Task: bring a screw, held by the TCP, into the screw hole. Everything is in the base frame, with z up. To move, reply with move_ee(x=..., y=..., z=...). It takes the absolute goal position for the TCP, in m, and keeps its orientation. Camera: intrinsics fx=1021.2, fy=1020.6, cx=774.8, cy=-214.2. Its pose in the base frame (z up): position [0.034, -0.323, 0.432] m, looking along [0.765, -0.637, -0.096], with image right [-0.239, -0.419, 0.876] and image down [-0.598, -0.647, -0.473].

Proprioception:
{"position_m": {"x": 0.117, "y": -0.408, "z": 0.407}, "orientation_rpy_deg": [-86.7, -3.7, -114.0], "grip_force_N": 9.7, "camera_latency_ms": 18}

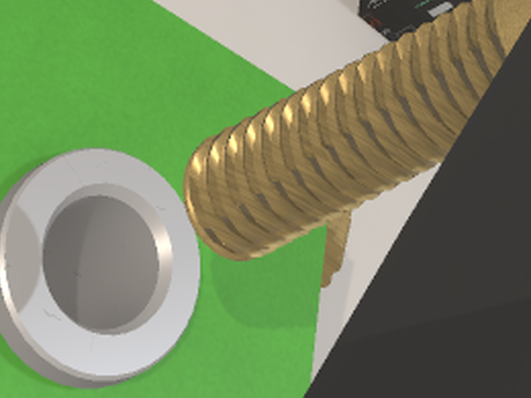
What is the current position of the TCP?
{"x": 0.117, "y": -0.408, "z": 0.407}
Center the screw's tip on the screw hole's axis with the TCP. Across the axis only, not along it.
move_ee(x=0.118, y=-0.408, z=0.407)
